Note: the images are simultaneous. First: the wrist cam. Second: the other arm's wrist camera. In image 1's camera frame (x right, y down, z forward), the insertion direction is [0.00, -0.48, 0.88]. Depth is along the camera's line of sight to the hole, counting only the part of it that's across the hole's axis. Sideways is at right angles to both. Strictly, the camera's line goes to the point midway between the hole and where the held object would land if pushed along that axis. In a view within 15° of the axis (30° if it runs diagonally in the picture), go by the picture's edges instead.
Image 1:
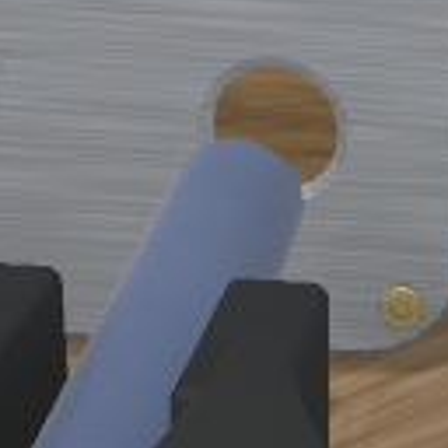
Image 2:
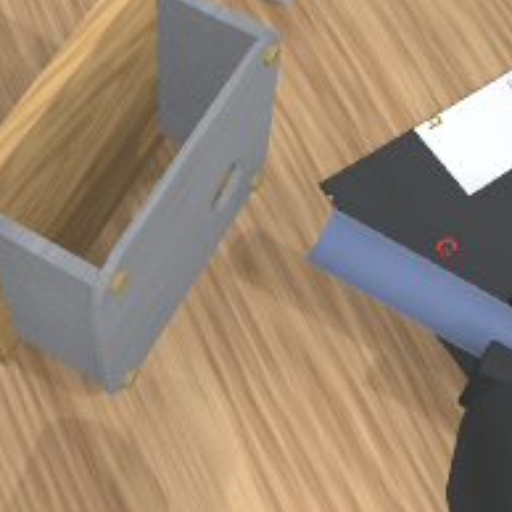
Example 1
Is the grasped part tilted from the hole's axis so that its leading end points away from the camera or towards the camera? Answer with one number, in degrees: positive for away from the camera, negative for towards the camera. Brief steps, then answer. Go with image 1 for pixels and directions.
Leading end at [238, 200]
30 mm back along its center line: [169, 358]
If it were straight, that would be at [168, 335]
The difference has a component of 20.3 px away from the camera
At about 12.5 px/mm, that's 20.3 / 12.5 = 1.6 mm
Its back end leans asin(1.6 / 30) = 3° that way, so its leading end points towards the camera
Final answer: -3

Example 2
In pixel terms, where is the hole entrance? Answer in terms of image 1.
[274, 131]

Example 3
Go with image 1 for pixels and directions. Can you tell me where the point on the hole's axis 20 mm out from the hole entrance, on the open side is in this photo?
[238, 200]

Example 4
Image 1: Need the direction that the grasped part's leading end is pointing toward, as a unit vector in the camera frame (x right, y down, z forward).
[0.00, -0.53, 0.85]

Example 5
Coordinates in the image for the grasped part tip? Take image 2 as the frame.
[321, 235]

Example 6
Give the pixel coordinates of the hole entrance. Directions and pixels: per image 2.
[227, 186]

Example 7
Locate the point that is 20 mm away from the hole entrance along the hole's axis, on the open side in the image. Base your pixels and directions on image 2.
[321, 235]

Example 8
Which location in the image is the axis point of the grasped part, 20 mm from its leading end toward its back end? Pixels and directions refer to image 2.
[416, 288]

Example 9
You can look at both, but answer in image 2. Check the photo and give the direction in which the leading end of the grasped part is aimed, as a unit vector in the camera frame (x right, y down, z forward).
[-0.86, -0.48, 0.18]

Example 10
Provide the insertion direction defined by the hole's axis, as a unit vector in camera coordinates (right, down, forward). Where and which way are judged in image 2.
[-0.86, -0.45, 0.24]

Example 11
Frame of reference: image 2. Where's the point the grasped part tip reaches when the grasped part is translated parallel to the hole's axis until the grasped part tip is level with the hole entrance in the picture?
[227, 186]

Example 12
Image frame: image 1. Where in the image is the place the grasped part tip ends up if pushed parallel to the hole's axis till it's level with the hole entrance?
[274, 131]

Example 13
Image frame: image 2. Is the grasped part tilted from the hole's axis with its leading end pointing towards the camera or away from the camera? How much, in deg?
3° towards

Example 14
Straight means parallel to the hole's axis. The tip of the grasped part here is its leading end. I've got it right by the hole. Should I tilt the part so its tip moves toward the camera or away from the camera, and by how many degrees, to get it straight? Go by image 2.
Tip away from the camera, 3°

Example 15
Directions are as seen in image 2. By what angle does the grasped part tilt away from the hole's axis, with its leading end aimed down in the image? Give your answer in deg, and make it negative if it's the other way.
-2

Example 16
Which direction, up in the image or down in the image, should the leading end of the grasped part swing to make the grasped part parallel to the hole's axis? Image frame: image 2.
down
